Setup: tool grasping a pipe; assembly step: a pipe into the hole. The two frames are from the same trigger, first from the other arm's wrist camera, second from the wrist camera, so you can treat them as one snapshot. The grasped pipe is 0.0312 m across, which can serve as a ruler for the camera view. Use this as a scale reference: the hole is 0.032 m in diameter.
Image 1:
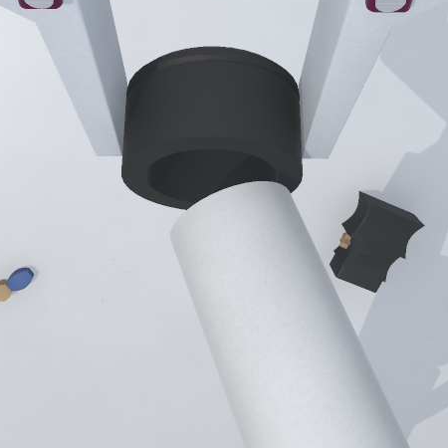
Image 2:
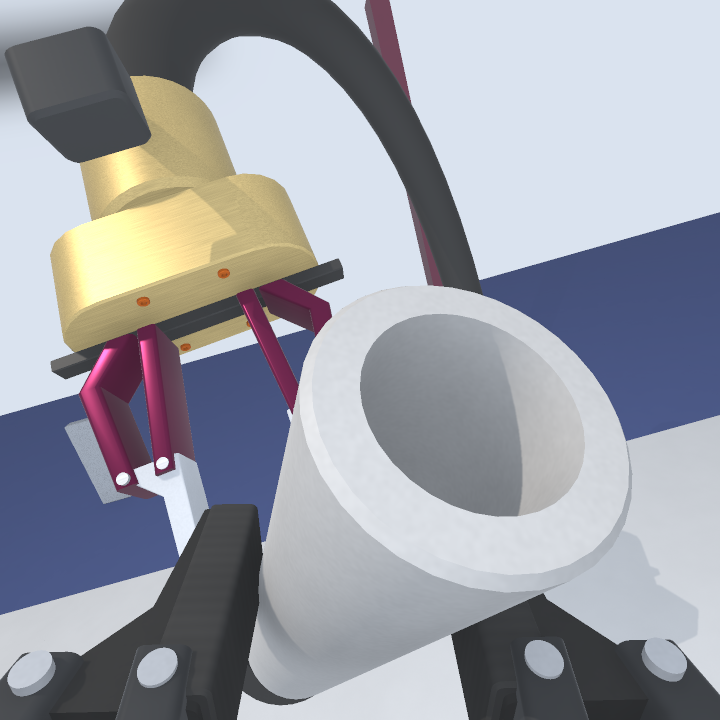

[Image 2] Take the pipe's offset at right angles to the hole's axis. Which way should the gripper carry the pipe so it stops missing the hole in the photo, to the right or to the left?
It should carry it to the left.
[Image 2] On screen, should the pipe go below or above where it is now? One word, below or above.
above
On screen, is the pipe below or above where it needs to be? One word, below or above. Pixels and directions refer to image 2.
below
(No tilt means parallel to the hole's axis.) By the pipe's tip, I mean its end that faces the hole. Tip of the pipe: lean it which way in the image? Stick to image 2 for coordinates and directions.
Right
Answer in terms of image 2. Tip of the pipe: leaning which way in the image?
Left
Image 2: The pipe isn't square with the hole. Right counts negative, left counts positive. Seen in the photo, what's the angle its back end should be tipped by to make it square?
16°
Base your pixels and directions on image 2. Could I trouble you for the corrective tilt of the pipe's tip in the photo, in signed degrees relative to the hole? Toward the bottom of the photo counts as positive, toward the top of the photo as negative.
-14°
